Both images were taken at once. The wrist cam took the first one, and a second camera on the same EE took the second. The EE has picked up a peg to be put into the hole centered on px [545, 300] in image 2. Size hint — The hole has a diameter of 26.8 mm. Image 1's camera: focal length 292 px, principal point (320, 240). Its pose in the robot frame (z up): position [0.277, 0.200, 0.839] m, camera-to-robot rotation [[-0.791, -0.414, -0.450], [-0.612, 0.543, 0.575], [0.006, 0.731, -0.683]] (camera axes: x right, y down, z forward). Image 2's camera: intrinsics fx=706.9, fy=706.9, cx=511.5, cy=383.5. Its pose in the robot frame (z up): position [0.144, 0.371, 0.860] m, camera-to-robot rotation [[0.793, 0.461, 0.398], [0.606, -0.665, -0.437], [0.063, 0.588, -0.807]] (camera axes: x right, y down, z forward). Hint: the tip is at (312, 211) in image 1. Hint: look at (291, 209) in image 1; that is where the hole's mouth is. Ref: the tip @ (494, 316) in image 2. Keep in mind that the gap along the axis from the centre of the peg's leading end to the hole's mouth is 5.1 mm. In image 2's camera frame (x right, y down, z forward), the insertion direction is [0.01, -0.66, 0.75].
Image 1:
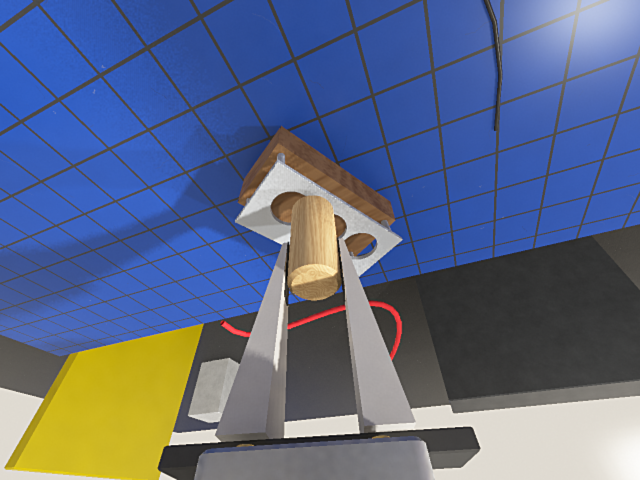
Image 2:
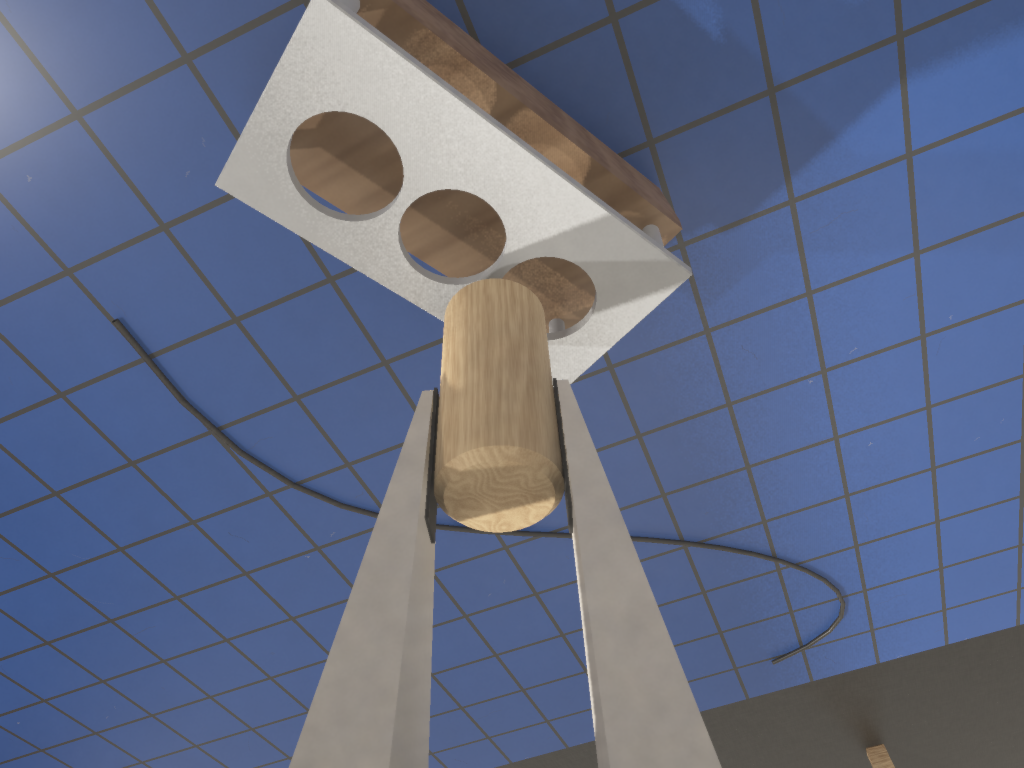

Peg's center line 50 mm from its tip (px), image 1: (314, 269)
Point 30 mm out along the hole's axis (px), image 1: (291, 240)
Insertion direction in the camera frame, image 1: [-0.08, -0.66, 0.75]
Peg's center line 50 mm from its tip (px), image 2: (498, 458)
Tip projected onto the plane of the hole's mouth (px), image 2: (495, 304)
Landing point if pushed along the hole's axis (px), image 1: (312, 206)
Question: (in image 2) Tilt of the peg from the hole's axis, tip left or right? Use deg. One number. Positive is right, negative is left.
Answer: -3
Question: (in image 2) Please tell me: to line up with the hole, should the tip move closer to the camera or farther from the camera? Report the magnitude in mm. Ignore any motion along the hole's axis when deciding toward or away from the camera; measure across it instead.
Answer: Closer, 1.5 mm
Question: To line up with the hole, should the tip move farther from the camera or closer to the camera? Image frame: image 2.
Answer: Closer
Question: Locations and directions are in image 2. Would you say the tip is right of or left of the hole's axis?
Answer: Left
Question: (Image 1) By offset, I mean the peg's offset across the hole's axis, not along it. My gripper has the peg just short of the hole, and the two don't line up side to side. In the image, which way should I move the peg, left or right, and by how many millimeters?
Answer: Left, 13.4 mm
